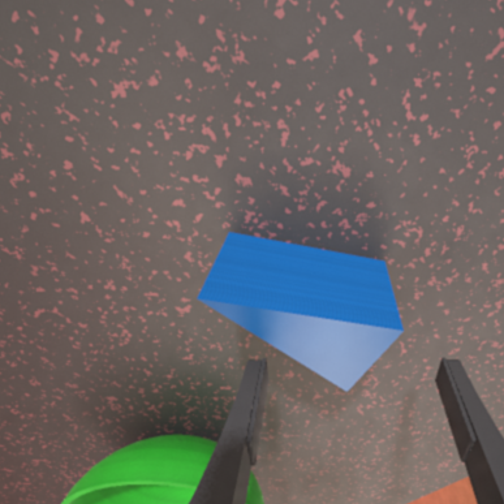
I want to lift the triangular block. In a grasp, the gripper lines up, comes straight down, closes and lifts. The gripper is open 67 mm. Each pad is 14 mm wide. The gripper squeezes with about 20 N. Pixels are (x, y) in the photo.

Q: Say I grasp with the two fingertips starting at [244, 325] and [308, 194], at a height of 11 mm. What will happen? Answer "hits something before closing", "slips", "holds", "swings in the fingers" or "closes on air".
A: holds
